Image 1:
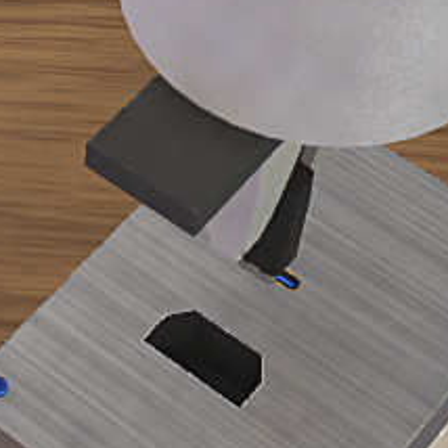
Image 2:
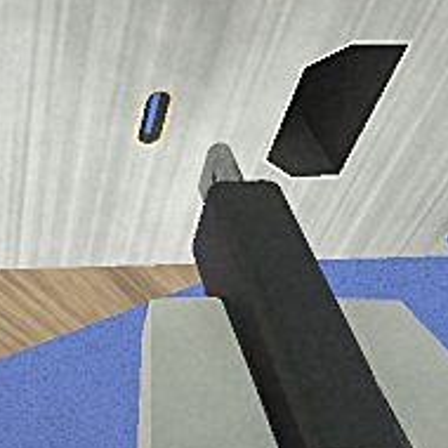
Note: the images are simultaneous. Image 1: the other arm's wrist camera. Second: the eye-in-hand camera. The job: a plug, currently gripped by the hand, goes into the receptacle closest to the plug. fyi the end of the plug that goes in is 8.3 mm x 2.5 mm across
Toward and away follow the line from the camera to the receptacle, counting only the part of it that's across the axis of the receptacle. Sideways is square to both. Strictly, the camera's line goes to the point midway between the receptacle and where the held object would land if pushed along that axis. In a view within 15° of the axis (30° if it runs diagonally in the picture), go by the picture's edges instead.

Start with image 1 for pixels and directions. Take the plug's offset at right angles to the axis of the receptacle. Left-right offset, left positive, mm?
4.4 mm

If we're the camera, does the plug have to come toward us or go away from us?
away from us

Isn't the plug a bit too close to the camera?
Yes
